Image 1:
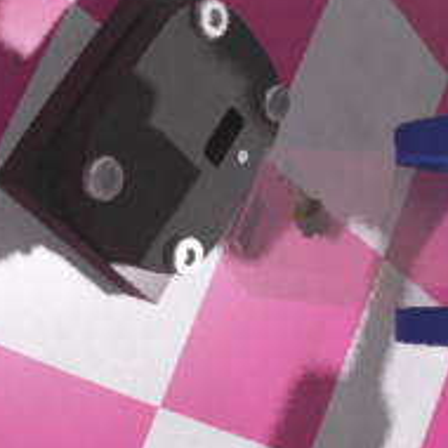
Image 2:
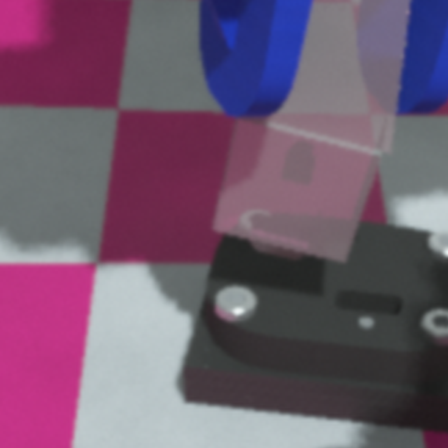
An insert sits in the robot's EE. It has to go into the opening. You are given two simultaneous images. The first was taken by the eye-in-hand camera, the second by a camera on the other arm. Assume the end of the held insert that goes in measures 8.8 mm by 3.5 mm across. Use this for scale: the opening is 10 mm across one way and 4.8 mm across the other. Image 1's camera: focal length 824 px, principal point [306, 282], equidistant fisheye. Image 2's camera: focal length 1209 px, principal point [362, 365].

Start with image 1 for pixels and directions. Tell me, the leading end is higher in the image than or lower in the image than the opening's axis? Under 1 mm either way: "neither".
Lower
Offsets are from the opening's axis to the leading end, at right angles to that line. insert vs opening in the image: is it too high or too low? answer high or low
low
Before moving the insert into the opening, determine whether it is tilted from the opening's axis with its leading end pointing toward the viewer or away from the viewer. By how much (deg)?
Toward, 13°
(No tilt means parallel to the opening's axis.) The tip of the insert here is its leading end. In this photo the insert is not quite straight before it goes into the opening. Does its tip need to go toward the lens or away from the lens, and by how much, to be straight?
Away from the lens, 13°
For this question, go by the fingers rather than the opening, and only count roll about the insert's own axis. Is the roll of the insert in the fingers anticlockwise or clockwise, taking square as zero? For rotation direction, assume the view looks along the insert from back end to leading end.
Clockwise
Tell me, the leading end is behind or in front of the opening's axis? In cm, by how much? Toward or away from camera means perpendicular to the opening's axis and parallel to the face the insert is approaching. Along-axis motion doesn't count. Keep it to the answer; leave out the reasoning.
In front, 0.65 cm
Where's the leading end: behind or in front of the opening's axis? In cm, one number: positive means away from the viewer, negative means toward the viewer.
-0.65
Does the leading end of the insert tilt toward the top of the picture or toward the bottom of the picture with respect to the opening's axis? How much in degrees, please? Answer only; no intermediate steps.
Down, 4°
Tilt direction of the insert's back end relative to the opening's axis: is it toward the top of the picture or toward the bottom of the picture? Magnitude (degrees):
Up, 4°
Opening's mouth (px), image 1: [224, 136]
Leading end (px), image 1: [225, 219]
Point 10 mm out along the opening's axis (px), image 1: [271, 140]
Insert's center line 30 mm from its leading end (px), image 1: [422, 234]
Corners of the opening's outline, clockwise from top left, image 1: [231, 103], [246, 121], [217, 170], [200, 152]
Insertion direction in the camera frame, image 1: [-0.77, -0.18, 0.61]
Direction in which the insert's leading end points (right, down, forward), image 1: [-0.90, -0.10, 0.42]
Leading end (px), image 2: [277, 248]
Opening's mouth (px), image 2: [369, 302]
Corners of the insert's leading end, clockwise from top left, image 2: [255, 235], [301, 247], [298, 260], [252, 249]
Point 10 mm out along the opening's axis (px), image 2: [374, 249]
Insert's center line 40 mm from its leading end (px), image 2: [338, 25]
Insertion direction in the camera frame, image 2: [-0.07, 0.74, 0.67]
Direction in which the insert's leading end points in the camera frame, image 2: [-0.24, 0.60, 0.77]
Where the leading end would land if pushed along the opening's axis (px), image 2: [275, 295]
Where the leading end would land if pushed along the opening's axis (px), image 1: [184, 212]
